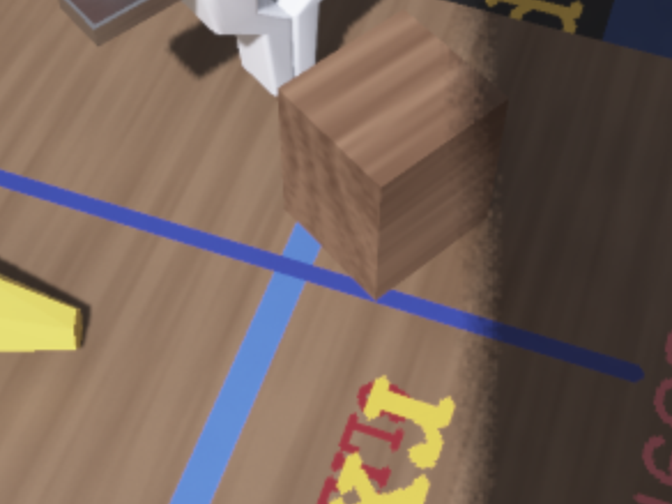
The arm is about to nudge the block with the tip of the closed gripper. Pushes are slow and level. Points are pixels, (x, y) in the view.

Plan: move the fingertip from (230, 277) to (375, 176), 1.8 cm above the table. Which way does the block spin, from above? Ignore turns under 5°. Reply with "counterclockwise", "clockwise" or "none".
none
